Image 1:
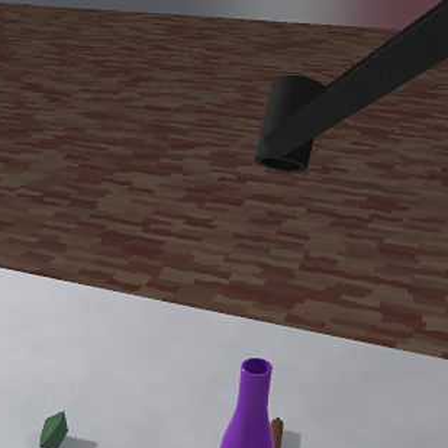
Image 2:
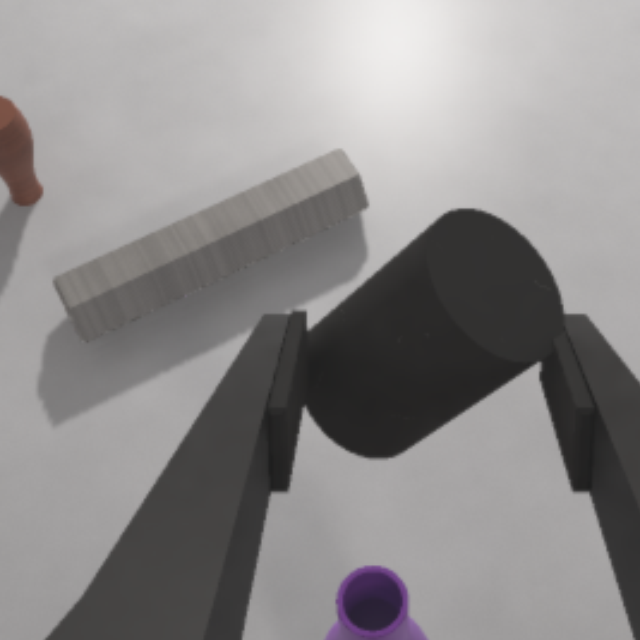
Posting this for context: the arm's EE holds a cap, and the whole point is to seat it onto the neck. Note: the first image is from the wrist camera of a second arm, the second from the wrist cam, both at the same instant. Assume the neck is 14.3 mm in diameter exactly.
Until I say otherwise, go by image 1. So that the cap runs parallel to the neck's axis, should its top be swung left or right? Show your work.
Bottom at (280, 164)
20 mm back along its center line: (293, 109)
If it were straight, that would be at (286, 108)
The difference has a component of 6.8 px right
At about 2.8 px/mm, that's 6.8 / 2.8 = 2.4 mm
Its top leans asin(2.4 / 20) = 7° that way, so its bottom points left
Answer: Left
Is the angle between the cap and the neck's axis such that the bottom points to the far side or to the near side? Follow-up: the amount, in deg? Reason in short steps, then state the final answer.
If it were straight, the cap would be seen about 69° from end-on
It's seen about 103° from end-on
Its top leans 103 - 69 = 34° to the far side, so its bottom points to the near side
Answer: 34 deg to the near side
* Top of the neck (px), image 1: (256, 366)
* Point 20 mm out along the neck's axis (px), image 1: (260, 330)
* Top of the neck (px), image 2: (372, 600)
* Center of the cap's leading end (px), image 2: (360, 387)
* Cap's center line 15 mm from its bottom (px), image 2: (428, 335)
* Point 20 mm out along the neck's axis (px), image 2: (370, 568)
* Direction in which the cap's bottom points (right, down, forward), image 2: [-0.57, 0.50, 0.65]
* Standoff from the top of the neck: 93.8 mm
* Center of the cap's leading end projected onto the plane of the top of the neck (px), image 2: (371, 601)
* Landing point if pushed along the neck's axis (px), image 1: (256, 366)
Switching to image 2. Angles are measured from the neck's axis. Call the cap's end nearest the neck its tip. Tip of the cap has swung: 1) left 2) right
1
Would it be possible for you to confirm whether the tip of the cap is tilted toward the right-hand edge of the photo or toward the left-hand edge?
It is tilted toward the left-hand edge.
